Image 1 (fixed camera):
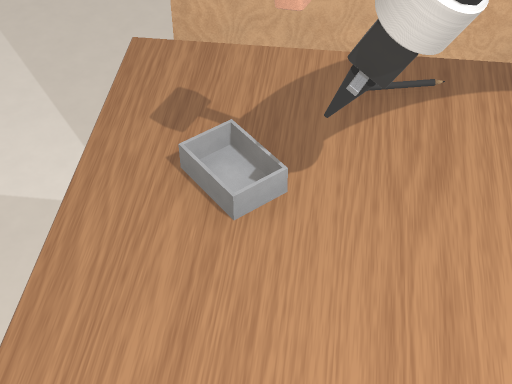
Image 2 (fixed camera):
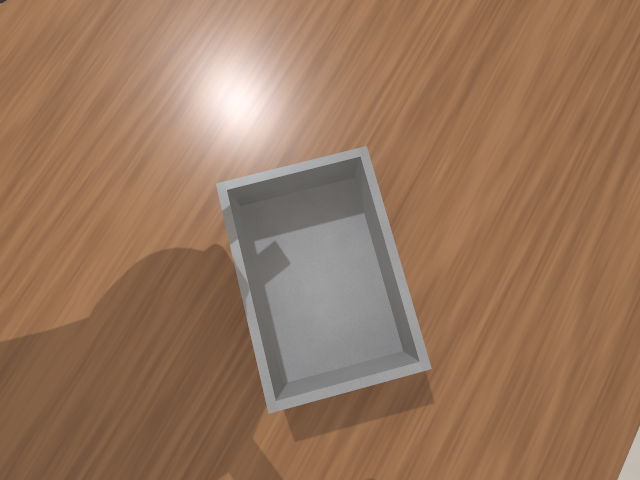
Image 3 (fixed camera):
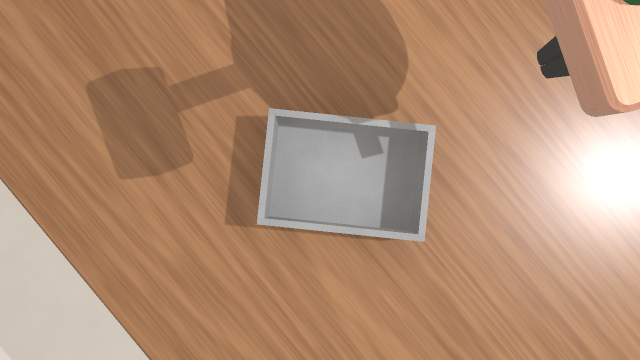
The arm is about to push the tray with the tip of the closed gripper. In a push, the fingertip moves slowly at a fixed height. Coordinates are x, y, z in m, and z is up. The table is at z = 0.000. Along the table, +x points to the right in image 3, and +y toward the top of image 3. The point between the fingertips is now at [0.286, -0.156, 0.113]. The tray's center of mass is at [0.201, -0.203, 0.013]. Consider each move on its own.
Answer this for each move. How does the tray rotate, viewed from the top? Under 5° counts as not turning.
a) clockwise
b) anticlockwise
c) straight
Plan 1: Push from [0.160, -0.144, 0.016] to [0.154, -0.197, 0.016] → b
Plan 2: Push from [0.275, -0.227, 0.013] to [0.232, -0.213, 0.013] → c
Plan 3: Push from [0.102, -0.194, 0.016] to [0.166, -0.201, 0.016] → c
